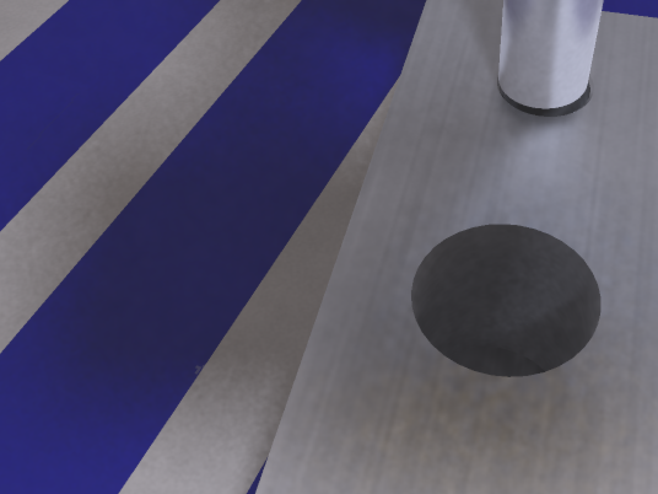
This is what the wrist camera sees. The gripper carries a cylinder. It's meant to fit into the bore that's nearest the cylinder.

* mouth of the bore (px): [545, 83]
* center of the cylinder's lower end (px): [542, 78]
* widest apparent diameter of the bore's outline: 91 px
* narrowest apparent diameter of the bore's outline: 59 px
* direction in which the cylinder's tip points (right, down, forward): [0.01, 0.51, 0.86]
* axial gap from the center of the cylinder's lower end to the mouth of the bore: 0.0017 m
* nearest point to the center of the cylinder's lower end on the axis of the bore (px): [547, 74]
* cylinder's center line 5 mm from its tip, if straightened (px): [547, 47]
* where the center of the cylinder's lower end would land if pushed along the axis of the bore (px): [541, 88]

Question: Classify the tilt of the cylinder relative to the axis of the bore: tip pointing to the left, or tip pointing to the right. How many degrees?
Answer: right, 1.3 degrees

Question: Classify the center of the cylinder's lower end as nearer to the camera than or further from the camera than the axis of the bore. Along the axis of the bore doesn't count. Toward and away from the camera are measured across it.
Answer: nearer
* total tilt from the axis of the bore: 1.7 degrees
